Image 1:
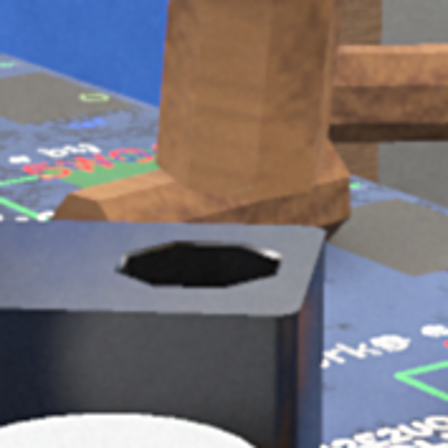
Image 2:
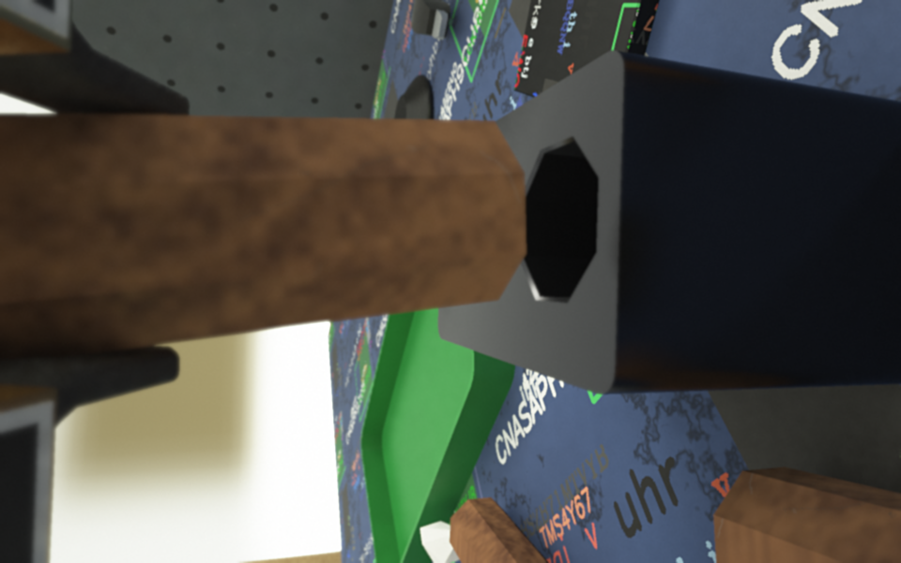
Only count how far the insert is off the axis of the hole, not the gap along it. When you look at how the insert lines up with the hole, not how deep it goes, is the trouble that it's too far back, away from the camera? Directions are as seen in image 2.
No

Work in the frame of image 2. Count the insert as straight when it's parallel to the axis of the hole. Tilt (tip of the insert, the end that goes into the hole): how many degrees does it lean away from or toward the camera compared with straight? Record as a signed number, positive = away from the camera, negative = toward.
7°

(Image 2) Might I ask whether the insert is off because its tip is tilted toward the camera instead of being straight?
No

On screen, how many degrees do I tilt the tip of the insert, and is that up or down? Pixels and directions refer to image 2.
7°, down

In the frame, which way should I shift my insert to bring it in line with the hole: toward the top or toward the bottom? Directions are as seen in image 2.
bottom

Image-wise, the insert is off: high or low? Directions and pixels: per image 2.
High

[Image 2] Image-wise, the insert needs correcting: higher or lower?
Lower
